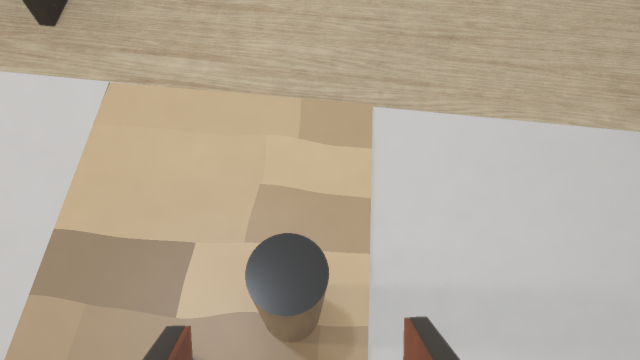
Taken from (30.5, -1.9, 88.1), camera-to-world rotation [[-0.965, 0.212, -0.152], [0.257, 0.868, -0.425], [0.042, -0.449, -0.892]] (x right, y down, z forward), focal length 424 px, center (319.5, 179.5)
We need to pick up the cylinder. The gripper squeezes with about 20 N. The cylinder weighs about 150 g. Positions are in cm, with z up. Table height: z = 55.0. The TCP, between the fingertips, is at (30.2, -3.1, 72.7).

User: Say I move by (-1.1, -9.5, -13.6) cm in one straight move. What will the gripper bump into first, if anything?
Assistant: Nothing

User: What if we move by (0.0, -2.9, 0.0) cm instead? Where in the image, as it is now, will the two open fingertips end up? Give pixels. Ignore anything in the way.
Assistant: (182, 272) and (376, 266)
